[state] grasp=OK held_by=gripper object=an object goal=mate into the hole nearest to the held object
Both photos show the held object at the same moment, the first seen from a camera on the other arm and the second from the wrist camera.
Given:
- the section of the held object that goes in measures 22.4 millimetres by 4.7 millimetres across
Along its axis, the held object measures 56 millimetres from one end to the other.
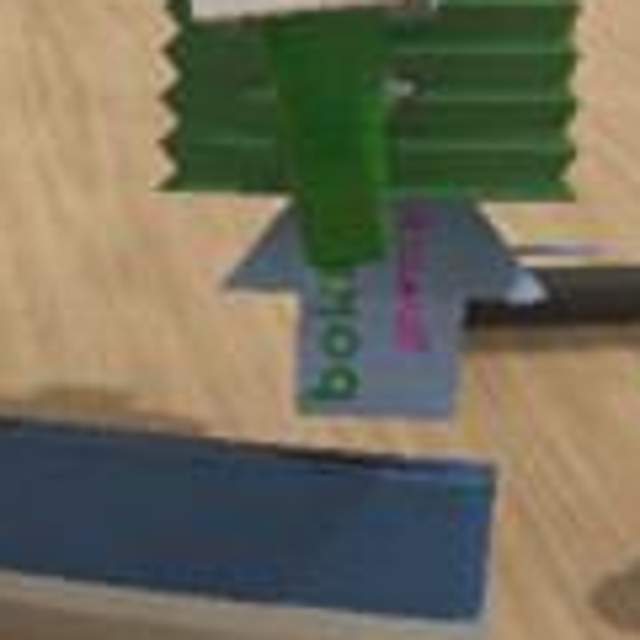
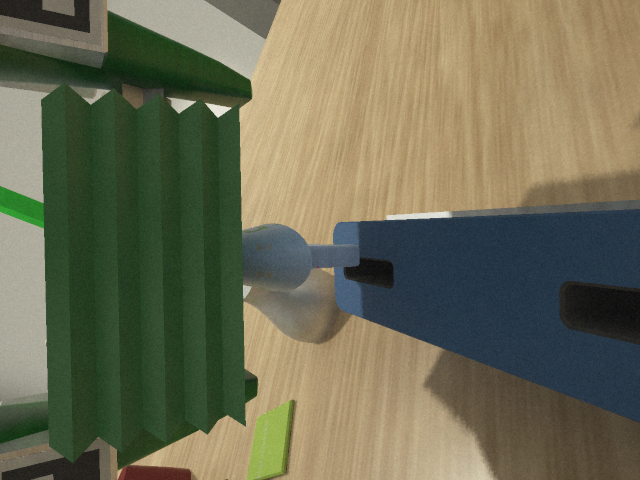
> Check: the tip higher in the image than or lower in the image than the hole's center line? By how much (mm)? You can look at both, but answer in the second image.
Higher, 4.4 mm

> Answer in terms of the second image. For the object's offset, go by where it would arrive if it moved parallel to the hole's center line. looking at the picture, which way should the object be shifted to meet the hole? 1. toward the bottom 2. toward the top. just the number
1

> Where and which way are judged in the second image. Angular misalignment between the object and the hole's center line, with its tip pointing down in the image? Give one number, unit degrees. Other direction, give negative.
1

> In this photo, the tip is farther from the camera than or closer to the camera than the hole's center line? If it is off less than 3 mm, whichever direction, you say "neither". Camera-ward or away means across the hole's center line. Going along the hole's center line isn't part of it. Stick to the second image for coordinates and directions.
neither

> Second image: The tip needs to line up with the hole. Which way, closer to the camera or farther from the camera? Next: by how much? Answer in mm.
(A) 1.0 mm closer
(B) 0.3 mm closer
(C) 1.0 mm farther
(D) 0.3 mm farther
A

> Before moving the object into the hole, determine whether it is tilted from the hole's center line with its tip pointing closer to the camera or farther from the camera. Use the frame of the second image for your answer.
Farther

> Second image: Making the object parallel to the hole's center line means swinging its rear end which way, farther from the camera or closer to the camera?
Farther

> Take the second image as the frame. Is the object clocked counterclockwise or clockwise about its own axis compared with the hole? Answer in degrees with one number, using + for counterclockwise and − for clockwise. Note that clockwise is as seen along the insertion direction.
1

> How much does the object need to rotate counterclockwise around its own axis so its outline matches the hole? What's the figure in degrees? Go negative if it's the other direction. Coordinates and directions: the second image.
-1

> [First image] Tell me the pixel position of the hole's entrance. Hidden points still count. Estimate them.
(365, 462)

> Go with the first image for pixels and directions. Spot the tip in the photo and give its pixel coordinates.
(376, 416)

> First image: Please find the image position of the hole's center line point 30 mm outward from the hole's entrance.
(382, 247)

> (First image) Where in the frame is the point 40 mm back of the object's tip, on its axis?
(385, 121)

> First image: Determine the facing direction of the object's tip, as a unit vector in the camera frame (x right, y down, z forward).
[-0.03, 1.00, -0.03]

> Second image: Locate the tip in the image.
(336, 254)

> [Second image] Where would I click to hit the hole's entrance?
(365, 270)

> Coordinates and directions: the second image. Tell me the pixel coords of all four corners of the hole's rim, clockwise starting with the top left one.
(343, 256), (392, 262), (392, 287), (344, 277)

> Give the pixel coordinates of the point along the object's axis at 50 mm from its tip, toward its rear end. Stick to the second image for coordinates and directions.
(97, 263)

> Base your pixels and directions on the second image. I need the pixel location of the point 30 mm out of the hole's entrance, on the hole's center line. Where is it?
(242, 281)

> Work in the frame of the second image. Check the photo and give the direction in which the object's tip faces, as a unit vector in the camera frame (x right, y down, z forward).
[0.90, -0.02, 0.43]

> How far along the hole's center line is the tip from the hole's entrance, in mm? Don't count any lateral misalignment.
7.0 mm

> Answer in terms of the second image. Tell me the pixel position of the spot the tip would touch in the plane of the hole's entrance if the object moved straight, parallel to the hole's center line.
(362, 252)

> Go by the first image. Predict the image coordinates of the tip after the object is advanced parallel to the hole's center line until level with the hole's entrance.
(372, 467)
